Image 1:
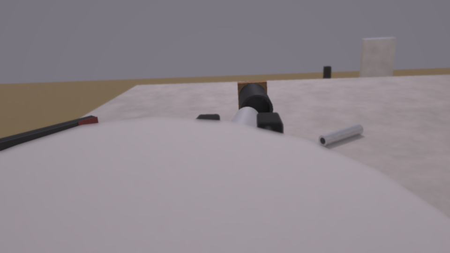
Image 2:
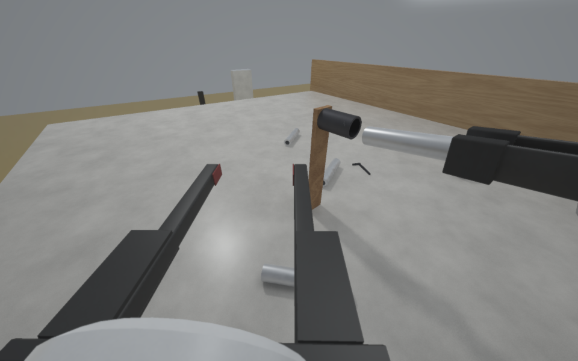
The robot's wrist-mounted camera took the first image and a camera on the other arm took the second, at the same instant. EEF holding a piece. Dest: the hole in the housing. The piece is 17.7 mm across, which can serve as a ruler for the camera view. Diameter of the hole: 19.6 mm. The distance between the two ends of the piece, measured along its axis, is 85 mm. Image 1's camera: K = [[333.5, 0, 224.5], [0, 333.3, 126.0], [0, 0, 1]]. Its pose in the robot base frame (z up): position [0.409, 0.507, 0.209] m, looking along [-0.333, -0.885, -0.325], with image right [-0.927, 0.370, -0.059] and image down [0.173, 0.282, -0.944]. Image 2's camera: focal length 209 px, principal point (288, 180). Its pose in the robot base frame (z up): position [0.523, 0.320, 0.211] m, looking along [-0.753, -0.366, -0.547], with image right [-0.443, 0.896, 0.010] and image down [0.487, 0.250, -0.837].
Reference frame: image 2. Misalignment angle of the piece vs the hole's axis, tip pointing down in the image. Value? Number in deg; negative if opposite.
7
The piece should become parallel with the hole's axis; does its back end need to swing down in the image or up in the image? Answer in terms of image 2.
down
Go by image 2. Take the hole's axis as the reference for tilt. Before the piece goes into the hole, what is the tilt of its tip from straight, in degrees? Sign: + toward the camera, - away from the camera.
-9°
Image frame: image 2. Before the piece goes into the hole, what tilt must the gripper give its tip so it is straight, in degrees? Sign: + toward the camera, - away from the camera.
+9°
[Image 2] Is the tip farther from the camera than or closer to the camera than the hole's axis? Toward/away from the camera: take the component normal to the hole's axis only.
closer
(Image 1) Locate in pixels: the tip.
(247, 119)
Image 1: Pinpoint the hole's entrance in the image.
(257, 110)
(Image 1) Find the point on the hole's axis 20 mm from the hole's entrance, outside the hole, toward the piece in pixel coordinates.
(259, 118)
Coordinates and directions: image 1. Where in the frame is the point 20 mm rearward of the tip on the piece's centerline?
(245, 123)
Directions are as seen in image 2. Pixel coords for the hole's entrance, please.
(355, 128)
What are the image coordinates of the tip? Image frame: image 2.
(367, 135)
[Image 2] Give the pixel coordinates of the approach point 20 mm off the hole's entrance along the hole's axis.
(372, 133)
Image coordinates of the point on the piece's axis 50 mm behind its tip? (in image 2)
(422, 144)
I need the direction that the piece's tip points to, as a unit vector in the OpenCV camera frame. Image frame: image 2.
[-0.57, -0.30, 0.76]
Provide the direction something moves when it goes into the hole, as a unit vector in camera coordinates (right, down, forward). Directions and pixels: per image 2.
[-0.67, -0.41, 0.62]
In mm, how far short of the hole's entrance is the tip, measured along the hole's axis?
19.8 mm
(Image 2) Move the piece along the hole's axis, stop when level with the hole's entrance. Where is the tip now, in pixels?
(350, 130)
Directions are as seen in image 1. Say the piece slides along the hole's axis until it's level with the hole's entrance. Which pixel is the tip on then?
(245, 111)
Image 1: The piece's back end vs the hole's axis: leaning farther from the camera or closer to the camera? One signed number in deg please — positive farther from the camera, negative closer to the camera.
-11
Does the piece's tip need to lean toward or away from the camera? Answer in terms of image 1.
It needs to lean toward the camera.
